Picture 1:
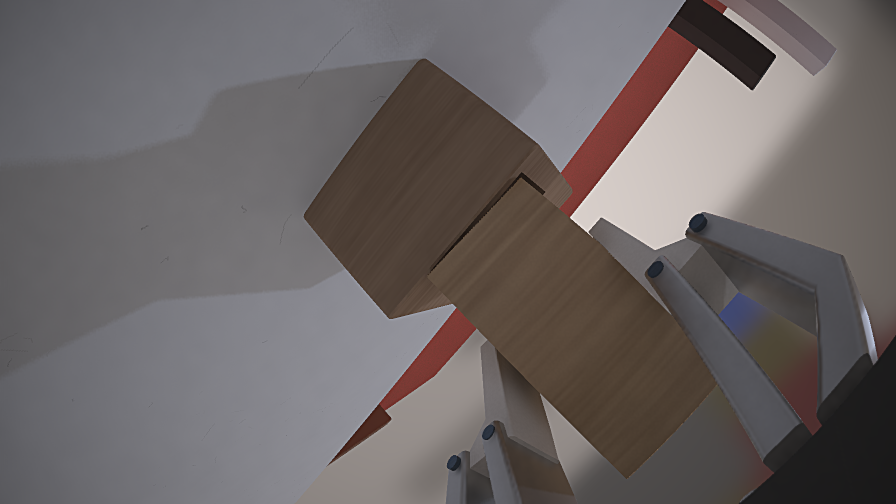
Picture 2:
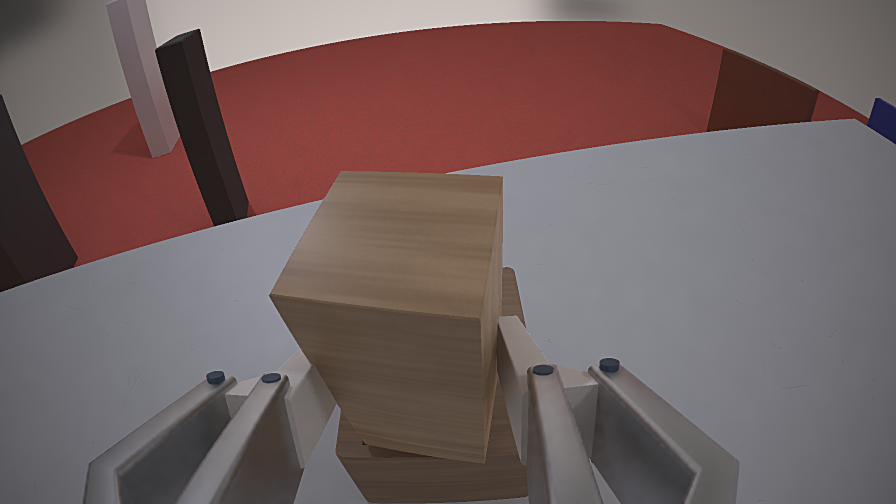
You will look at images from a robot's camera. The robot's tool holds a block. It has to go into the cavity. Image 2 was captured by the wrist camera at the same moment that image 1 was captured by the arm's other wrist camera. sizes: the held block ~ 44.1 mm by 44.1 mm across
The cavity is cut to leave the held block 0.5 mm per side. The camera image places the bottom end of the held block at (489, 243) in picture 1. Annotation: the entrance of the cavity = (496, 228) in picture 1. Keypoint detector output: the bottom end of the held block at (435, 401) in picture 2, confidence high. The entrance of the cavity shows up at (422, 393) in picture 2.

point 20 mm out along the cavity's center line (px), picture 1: (534, 264)
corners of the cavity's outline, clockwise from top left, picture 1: (521, 171), (545, 191), (477, 269), (434, 273)
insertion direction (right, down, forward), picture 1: [-0.67, -0.68, 0.29]
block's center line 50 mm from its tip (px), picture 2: (417, 328)
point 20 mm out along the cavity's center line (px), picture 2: (417, 365)
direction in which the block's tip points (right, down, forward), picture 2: [0.08, 0.70, 0.71]
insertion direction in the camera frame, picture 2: [0.05, 0.77, 0.64]
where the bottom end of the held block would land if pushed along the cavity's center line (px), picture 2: (436, 406)
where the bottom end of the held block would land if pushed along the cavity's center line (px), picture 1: (482, 237)
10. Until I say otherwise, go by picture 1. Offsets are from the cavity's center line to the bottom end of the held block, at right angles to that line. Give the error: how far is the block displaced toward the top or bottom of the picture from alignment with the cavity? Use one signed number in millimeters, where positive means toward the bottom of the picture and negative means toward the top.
+6.1 mm
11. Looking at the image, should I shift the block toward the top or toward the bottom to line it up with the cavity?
Shift it toward the top of the image.
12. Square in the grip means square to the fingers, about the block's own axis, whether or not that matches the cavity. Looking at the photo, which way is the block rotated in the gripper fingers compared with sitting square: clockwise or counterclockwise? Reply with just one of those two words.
clockwise
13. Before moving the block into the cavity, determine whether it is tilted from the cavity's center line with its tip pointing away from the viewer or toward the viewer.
away
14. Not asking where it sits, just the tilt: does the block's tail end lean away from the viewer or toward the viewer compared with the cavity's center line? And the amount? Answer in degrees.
toward, 6°
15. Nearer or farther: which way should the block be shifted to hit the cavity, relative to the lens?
Farther
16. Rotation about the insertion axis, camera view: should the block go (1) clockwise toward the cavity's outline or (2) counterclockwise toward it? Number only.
2
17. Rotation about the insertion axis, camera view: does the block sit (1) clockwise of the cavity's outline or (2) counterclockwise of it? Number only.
1
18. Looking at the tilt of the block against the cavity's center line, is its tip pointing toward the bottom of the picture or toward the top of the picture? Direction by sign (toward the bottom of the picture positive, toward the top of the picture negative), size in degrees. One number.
1
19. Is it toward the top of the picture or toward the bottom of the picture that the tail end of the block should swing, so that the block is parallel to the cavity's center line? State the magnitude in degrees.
down, 1°
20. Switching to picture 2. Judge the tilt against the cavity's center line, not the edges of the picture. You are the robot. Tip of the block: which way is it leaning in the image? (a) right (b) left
a
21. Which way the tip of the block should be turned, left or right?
It should be turned to the left.
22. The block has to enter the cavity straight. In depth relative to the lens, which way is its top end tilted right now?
Toward the lens
